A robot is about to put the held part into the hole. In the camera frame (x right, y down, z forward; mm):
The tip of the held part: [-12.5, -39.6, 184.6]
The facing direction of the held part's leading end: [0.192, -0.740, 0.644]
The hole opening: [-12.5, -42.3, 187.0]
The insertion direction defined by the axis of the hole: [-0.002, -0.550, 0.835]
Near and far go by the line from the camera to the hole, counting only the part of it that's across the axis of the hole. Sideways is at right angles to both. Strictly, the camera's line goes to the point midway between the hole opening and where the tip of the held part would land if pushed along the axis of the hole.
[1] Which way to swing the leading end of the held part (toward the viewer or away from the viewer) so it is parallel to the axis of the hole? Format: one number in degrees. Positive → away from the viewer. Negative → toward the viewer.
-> +17
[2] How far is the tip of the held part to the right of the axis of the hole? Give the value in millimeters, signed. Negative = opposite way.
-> +0.2
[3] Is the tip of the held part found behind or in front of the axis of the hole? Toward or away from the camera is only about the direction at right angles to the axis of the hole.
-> Behind
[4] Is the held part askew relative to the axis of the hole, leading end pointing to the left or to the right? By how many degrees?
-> Right, 8°
